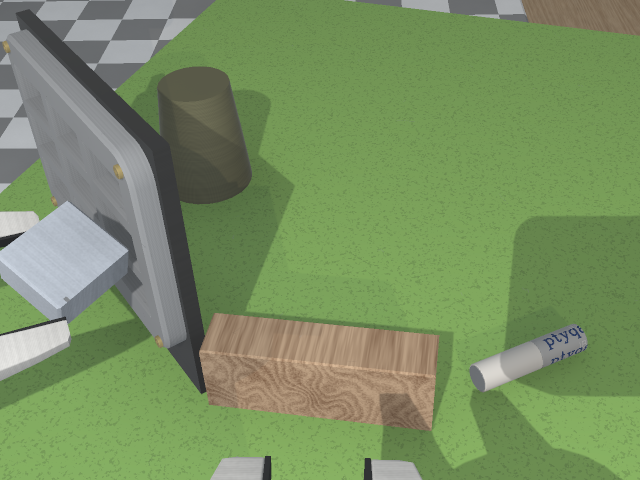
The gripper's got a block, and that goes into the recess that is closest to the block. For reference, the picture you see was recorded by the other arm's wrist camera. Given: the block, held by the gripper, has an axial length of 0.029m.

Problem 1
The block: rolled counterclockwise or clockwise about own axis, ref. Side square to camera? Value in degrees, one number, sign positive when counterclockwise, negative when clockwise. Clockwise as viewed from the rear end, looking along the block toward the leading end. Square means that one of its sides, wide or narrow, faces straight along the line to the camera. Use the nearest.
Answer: +24.5
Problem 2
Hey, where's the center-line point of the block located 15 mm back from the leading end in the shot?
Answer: (64, 264)
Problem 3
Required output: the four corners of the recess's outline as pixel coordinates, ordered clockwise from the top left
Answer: (95, 192), (131, 235), (140, 273), (105, 229)
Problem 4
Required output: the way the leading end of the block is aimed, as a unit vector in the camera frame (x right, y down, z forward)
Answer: [0.59, -0.60, 0.55]
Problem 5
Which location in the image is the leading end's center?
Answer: (99, 235)
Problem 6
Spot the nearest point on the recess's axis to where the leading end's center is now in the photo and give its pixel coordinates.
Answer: (101, 239)
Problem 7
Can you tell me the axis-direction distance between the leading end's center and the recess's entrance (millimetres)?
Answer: 5.7
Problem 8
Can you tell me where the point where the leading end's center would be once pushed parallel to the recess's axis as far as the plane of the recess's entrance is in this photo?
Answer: (116, 228)
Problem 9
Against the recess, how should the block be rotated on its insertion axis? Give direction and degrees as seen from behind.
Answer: Anticlockwise 22.7°
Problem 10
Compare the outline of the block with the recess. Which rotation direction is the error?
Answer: Clockwise
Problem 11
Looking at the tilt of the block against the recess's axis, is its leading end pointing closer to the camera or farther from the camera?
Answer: farther
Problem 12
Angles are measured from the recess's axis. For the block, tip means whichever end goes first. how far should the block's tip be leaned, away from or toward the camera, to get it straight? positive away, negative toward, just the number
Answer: -12.2°
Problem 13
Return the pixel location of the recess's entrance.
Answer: (117, 232)
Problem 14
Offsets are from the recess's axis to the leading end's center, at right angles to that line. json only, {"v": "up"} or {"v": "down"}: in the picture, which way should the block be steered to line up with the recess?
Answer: {"v": "down"}
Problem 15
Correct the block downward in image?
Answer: Yes
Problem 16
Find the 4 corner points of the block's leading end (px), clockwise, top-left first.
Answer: (71, 202), (128, 248), (127, 268), (72, 223)
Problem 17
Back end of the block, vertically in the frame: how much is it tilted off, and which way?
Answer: 15.4°, down
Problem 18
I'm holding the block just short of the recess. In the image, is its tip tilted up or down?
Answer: Up
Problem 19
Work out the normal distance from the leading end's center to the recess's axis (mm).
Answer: 1.2
